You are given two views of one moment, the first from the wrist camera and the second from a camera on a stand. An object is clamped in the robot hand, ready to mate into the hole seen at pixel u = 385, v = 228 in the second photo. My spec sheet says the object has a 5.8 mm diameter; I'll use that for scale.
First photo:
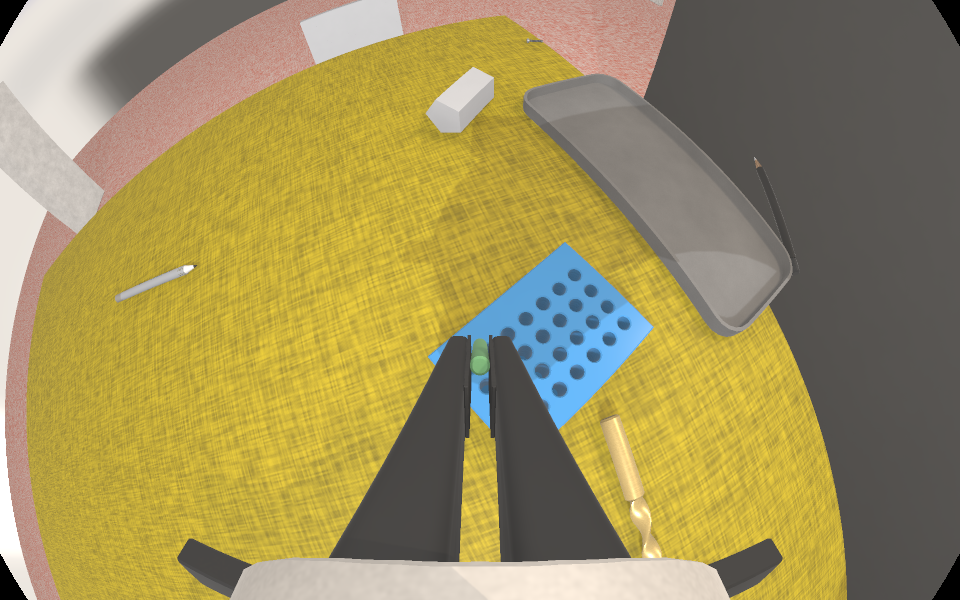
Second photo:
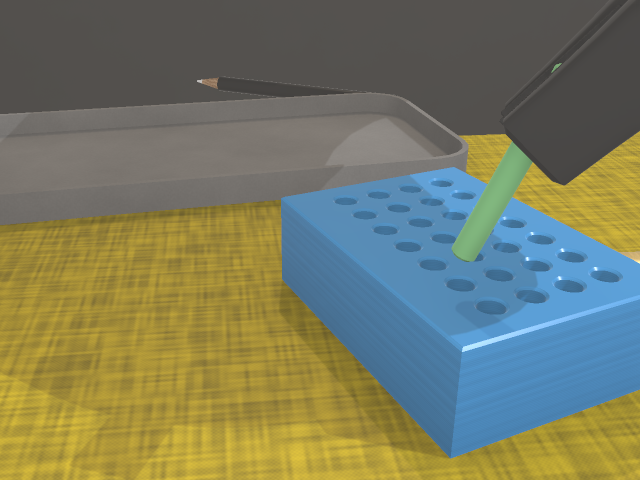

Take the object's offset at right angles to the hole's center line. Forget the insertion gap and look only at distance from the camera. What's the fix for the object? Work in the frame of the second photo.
Move it away from the camera.
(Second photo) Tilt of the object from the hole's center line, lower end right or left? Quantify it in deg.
left, 21.9°
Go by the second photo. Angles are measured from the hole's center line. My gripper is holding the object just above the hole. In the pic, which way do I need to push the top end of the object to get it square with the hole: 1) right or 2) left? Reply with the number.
2
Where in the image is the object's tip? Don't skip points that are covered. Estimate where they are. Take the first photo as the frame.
(480, 345)
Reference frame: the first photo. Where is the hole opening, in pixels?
(543, 303)
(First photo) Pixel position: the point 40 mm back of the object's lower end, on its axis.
(480, 362)
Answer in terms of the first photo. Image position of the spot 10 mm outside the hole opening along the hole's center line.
(546, 294)
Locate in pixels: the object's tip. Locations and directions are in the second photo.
(461, 256)
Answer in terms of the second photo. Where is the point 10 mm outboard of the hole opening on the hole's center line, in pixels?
(387, 194)
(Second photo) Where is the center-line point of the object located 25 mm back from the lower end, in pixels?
(517, 159)
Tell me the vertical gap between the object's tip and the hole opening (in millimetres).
9 mm
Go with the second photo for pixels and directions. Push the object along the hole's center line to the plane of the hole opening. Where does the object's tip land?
(458, 290)
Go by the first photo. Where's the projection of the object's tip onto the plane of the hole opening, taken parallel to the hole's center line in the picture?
(480, 349)
